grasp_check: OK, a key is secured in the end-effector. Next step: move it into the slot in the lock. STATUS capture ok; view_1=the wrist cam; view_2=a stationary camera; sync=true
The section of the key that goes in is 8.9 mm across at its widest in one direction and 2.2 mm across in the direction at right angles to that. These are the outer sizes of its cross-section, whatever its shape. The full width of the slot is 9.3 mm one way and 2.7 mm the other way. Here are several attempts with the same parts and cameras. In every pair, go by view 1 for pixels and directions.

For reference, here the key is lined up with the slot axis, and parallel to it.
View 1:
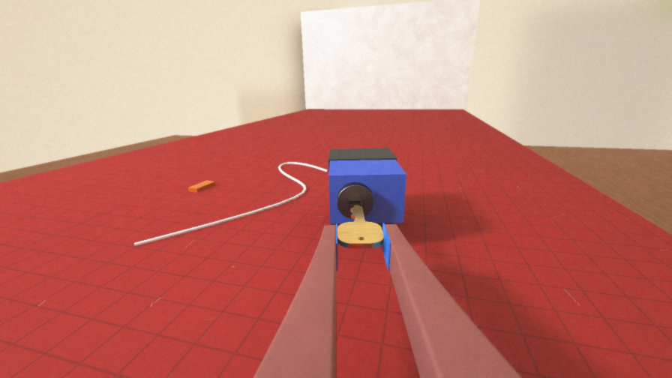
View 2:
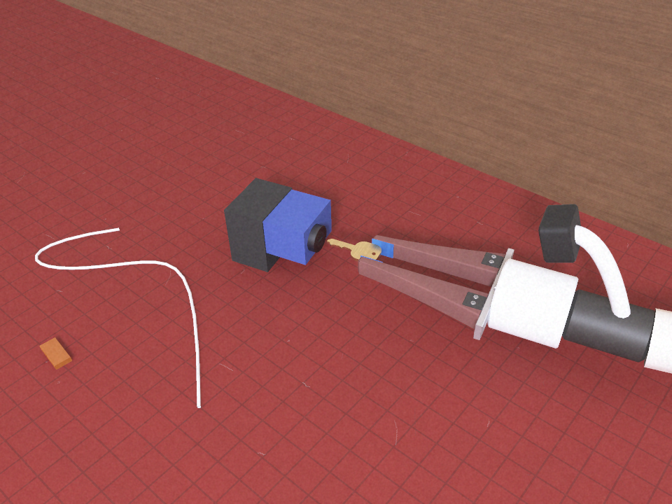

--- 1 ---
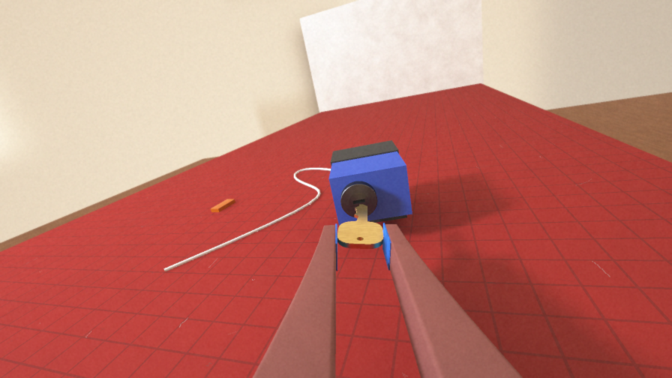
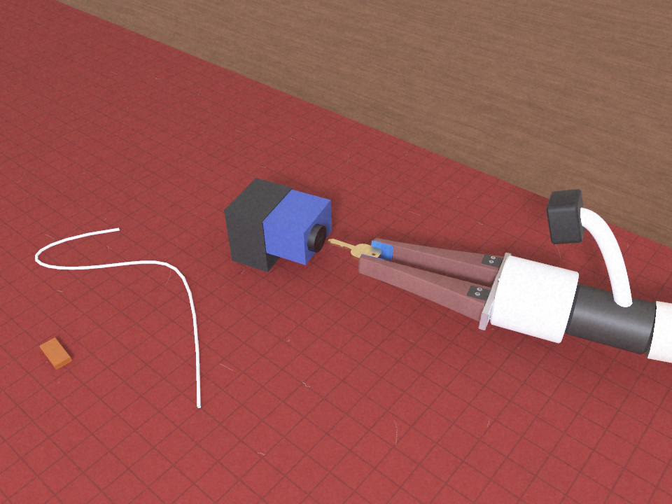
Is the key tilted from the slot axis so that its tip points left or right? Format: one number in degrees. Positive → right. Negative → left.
3
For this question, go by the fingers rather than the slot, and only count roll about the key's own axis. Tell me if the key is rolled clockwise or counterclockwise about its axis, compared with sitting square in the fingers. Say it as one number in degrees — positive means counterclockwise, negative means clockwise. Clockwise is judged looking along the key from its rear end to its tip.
0
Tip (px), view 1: (361, 205)

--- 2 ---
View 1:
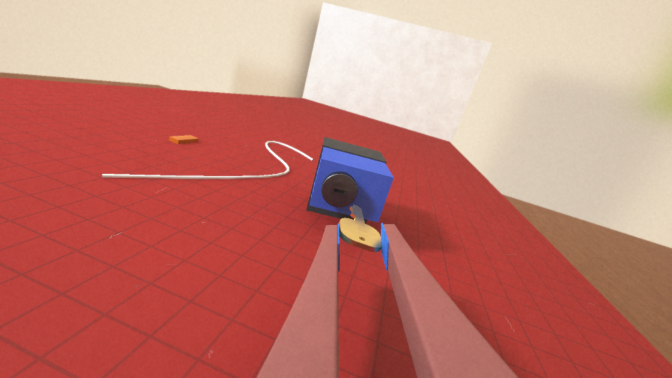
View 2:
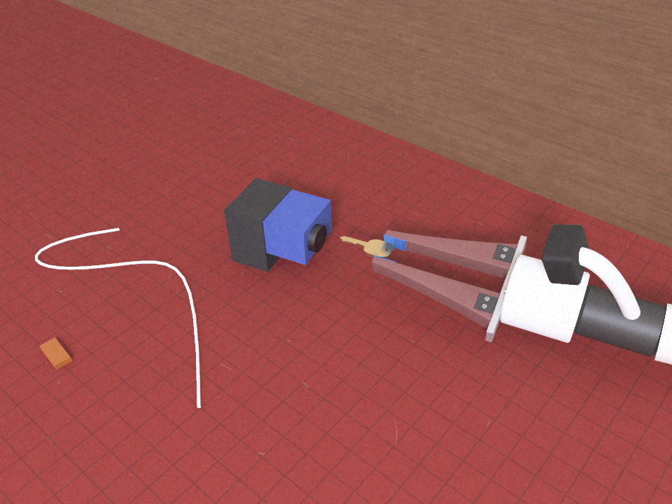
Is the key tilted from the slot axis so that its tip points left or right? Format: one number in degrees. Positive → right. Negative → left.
-1
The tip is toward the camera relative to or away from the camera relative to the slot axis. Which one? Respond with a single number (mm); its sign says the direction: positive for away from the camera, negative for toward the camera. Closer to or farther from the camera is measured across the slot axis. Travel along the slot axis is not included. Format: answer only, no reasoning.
7.1
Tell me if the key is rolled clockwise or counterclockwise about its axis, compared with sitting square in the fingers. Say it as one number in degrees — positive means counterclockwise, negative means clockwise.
-23
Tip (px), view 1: (354, 206)

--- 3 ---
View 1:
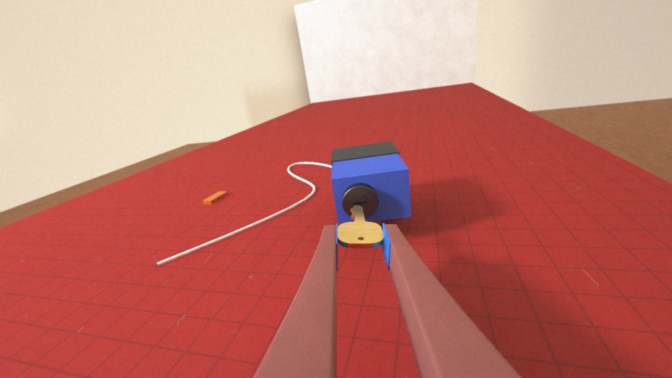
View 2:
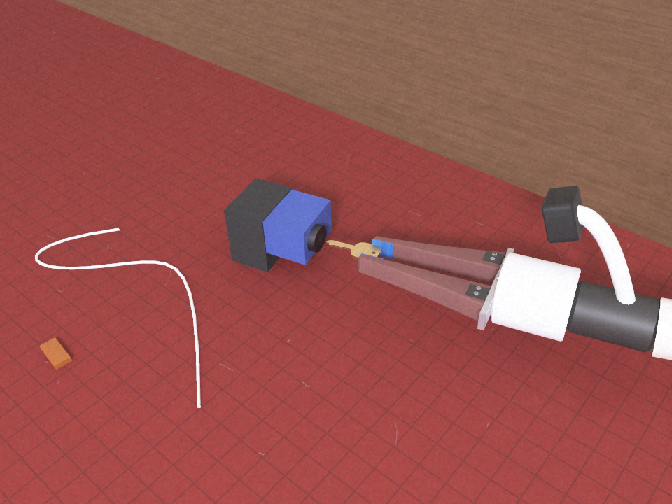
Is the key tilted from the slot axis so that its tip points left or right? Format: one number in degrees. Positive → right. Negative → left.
-1
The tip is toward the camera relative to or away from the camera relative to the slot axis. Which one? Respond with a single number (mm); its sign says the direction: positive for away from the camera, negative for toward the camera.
-1.9
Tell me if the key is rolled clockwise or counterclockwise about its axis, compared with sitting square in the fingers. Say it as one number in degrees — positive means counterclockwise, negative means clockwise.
0
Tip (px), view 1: (355, 206)
